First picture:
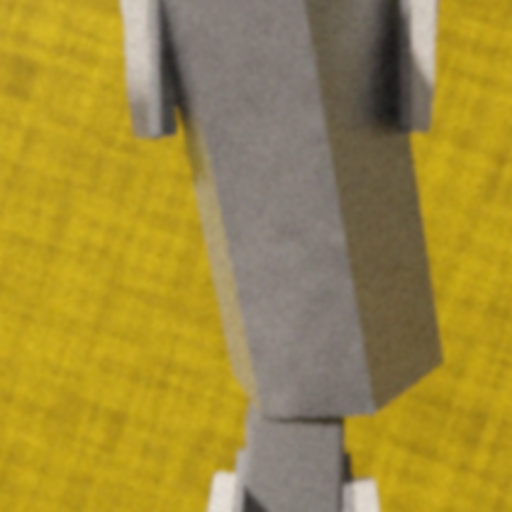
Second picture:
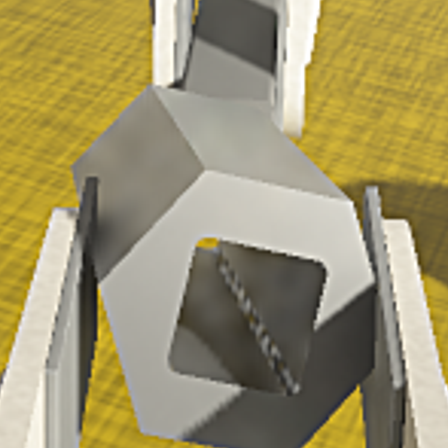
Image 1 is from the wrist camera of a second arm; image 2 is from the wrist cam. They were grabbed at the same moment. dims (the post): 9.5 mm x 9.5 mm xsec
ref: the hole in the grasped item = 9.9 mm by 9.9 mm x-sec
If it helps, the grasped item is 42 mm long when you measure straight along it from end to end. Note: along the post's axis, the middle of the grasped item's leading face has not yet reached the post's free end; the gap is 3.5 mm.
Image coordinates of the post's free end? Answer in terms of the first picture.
x=295, y=412
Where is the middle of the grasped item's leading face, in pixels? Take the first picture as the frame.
x=336, y=370
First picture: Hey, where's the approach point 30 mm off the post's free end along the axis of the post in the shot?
x=302, y=109
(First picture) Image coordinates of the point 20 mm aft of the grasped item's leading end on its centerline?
x=303, y=187
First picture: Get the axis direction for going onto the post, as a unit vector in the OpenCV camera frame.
[-0.02, 1.00, 0.08]
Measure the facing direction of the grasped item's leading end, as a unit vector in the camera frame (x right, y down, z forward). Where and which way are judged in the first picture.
[0.17, 0.93, 0.33]
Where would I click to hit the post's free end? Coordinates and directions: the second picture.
x=224, y=142
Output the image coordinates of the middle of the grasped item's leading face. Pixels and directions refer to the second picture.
x=179, y=190
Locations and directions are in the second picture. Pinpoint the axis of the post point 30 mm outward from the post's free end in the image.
x=203, y=302
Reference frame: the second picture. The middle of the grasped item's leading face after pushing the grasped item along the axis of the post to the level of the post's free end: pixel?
x=182, y=174
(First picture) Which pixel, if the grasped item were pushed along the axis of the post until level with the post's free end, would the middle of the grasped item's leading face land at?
x=335, y=404
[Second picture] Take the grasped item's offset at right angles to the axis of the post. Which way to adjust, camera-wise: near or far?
Near.
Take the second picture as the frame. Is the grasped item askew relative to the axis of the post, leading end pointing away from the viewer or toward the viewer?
Away
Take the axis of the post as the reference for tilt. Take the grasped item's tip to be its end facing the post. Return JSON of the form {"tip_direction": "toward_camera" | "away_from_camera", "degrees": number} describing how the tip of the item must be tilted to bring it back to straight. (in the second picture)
{"tip_direction": "toward_camera", "degrees": 16}
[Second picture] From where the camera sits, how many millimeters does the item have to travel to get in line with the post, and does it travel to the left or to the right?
4 mm, to the right
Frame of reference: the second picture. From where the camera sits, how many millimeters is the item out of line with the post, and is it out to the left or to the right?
4 mm, to the left
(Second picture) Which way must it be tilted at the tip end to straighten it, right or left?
right
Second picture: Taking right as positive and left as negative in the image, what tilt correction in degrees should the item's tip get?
9°
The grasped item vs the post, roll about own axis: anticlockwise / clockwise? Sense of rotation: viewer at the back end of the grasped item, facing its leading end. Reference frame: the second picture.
Clockwise
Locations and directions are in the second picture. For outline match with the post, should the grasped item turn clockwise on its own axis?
No
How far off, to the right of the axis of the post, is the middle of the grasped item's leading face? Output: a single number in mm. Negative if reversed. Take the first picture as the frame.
4
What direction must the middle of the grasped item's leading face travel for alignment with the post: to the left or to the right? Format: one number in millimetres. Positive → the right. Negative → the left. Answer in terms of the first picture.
-4
